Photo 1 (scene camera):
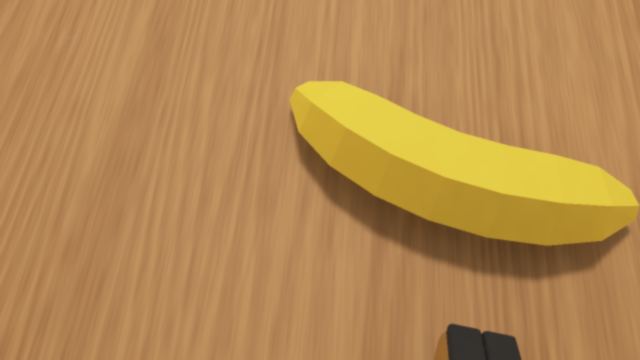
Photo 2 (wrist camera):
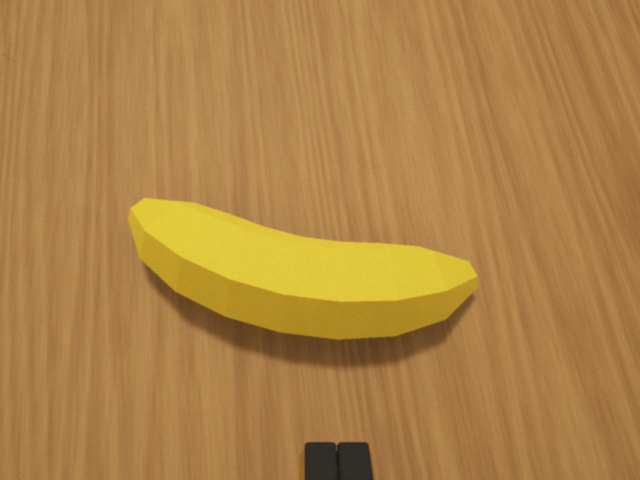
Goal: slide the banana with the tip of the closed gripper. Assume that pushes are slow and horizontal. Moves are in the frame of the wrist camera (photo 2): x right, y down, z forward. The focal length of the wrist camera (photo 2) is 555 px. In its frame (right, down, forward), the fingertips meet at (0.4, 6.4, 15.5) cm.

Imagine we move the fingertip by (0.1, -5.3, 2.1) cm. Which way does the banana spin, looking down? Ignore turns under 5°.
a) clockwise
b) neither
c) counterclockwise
c

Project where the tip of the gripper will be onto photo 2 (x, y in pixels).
(335, 272)

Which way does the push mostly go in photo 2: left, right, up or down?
up

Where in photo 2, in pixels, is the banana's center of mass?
(294, 272)

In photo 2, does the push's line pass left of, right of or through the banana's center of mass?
Right of it
